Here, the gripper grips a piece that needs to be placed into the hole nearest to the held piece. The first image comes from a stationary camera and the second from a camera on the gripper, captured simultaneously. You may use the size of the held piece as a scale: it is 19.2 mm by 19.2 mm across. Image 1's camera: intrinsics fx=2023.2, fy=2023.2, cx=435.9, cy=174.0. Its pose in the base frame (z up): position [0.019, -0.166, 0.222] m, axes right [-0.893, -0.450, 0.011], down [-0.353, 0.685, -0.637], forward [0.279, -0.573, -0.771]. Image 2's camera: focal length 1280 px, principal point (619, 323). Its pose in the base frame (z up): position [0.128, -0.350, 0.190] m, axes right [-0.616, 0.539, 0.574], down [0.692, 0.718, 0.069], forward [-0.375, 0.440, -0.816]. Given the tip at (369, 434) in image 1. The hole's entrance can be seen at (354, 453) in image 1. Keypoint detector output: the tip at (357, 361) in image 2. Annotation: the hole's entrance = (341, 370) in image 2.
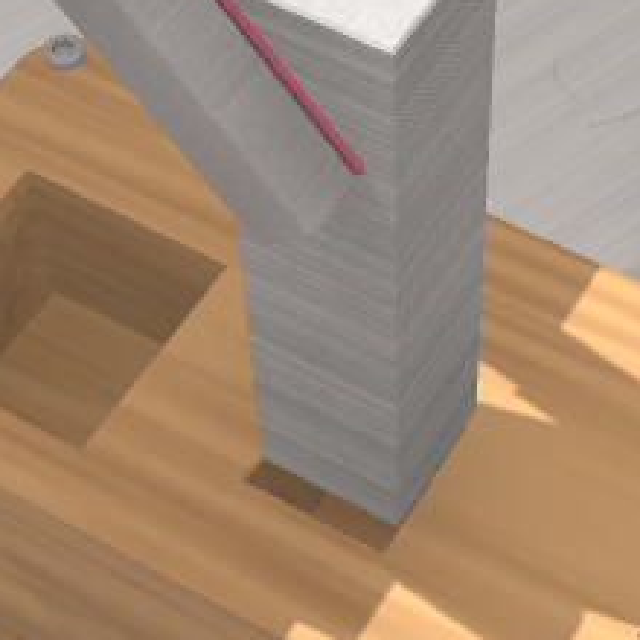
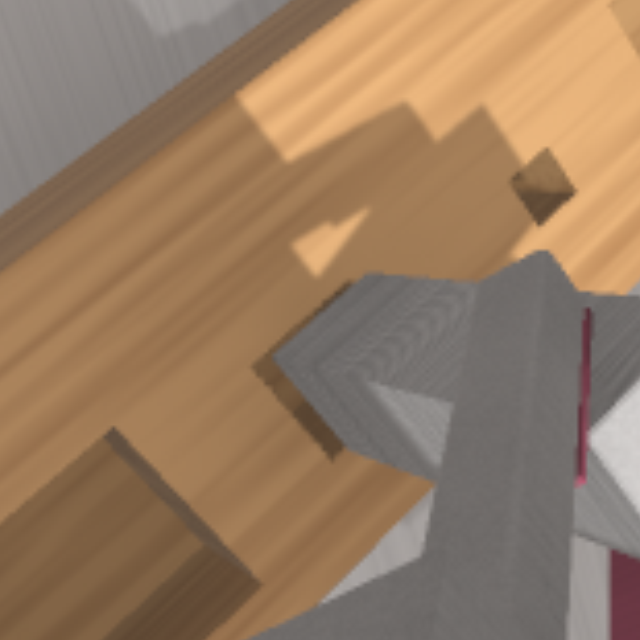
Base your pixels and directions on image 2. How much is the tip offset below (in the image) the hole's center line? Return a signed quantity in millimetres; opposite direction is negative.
-1.9

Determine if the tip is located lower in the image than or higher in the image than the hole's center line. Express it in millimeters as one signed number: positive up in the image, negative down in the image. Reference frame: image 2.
+1.9

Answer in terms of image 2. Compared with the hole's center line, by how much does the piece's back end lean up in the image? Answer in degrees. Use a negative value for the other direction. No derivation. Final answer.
0

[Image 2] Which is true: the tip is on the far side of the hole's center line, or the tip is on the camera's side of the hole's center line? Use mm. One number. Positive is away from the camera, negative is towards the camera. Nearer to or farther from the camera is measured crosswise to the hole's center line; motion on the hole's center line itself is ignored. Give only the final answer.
+0.1
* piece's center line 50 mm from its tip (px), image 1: (362, 173)
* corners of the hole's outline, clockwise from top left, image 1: (329, 364), (461, 429), (382, 549), (246, 478)
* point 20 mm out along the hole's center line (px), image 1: (351, 362)
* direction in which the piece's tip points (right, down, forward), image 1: [-0.01, 0.64, 0.77]
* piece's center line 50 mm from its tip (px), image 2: (529, 401)
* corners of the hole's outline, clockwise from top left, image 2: (253, 366), (350, 281), (423, 374), (333, 459)
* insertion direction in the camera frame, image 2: [-0.57, -0.07, 0.82]
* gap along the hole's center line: 4.4 mm
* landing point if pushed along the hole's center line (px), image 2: (345, 358)
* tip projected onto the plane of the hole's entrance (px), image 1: (370, 453)
